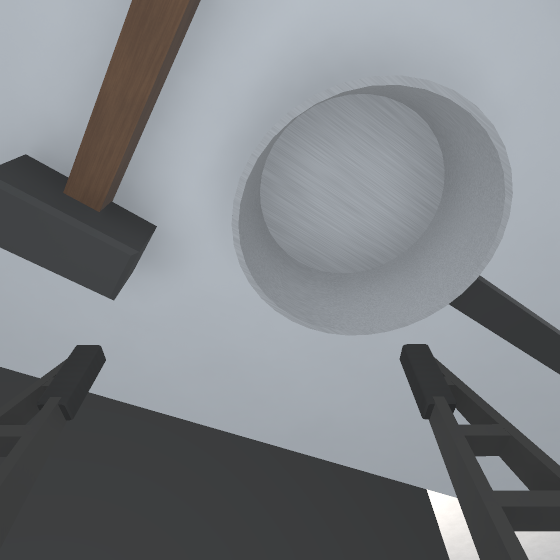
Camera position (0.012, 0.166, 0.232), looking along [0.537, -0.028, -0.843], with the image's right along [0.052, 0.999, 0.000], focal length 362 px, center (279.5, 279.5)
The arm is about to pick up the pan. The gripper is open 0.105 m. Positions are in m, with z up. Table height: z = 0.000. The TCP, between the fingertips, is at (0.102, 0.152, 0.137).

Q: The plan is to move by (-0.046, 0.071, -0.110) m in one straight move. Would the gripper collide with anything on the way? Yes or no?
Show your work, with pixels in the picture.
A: Path of the gripper's tip: (252, 352) to (388, 140)
Height above the table: 0.137 m to 0.027 m
After 0.100 m, a finger hits the pan at (250, 177).
Answer: Yes
